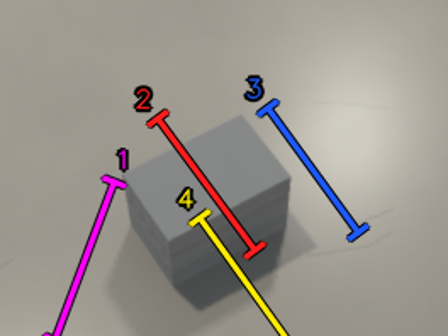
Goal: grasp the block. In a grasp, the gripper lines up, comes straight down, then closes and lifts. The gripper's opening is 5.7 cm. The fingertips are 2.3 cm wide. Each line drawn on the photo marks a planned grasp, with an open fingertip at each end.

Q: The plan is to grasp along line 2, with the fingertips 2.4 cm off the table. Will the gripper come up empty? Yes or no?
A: No
